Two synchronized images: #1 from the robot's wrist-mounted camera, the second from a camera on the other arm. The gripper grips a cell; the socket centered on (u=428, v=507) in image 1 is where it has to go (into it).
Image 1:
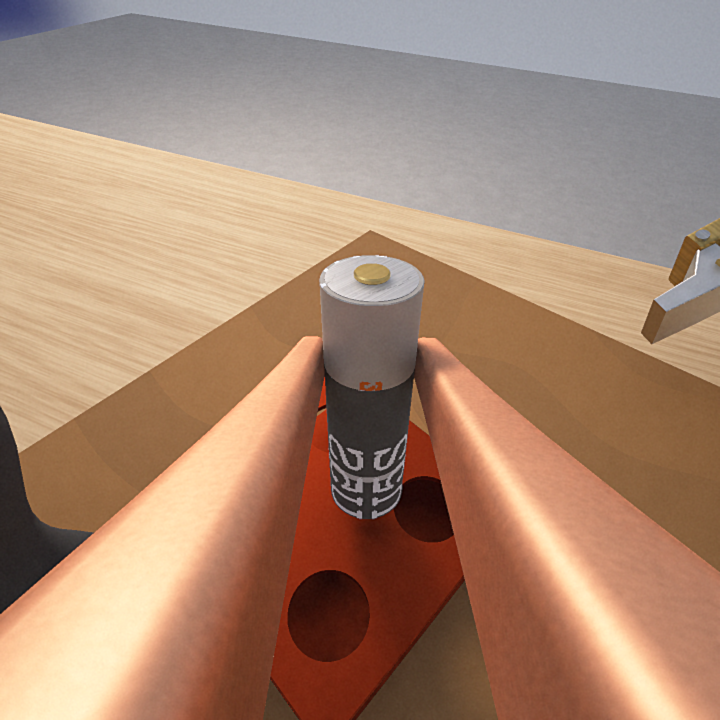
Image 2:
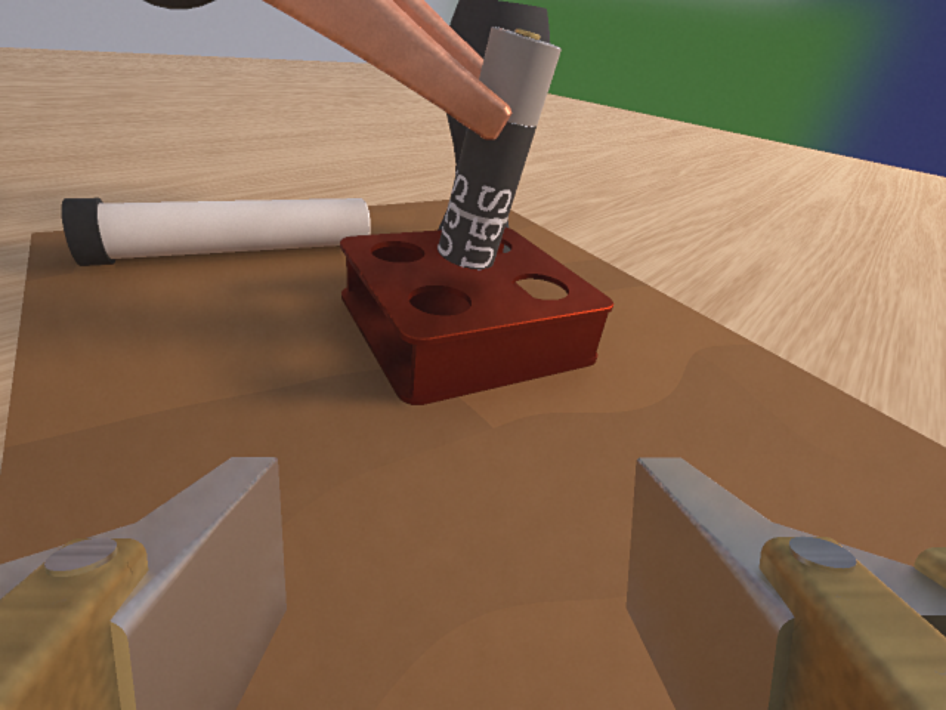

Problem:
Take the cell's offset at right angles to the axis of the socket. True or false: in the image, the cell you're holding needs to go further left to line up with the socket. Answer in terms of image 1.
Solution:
False
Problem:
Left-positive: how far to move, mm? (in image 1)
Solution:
-19.5 mm
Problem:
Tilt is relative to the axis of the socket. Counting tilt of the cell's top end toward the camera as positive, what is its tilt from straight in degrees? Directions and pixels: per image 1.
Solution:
-7°
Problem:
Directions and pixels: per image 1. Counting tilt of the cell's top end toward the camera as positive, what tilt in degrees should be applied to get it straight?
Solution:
7°
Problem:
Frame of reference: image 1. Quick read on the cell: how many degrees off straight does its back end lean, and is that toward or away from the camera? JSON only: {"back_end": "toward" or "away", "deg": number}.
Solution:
{"back_end": "away", "deg": 7}
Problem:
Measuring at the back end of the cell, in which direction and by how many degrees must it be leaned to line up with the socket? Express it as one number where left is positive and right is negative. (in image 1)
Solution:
-4°
